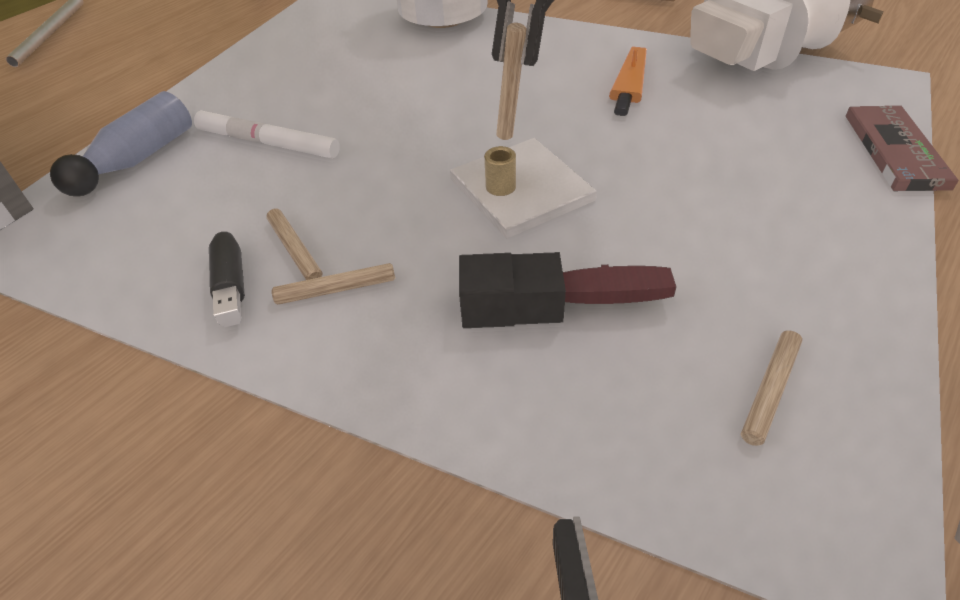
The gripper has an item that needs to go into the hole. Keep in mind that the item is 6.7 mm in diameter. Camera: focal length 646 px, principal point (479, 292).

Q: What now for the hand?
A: Swing the item's top 7 degrees left, pivoting on its leading end. Shift the item 1.9 mm left and 3.7 mm towards the camera. Then guide it straight in.
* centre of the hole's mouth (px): (500, 154)
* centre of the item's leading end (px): (504, 136)
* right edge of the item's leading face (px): (510, 136)
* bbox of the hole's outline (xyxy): [489, 148, 510, 160]
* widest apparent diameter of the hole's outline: 20 px
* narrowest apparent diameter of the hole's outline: 12 px
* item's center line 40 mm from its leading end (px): (515, 37)
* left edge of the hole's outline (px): (489, 155)
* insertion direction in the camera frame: [0.05, 0.68, 0.73]
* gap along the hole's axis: 5.9 mm
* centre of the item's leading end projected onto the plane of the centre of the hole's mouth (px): (504, 149)
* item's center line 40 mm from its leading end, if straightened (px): (502, 37)
